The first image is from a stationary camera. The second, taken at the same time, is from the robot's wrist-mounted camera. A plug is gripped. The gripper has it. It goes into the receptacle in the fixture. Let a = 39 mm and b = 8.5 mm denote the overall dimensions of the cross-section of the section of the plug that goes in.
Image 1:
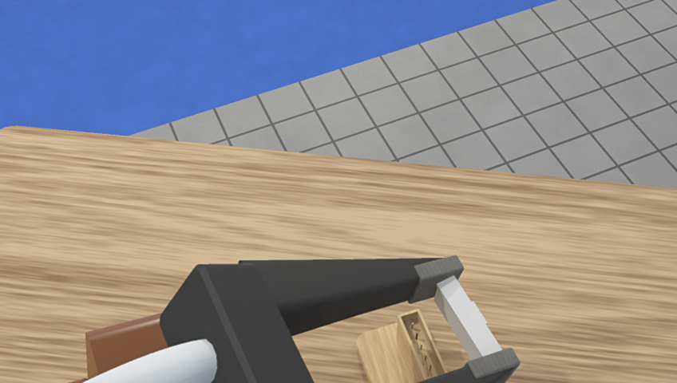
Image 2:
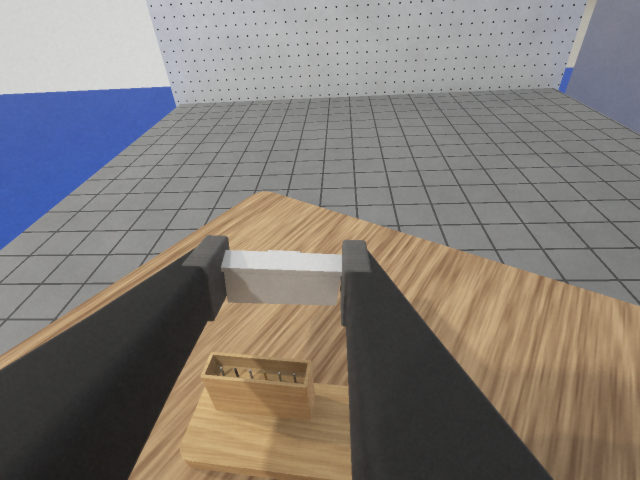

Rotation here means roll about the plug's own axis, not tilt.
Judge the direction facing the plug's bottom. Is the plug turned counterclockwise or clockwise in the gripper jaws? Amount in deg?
clockwise, 4 degrees

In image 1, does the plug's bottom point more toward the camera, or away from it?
away
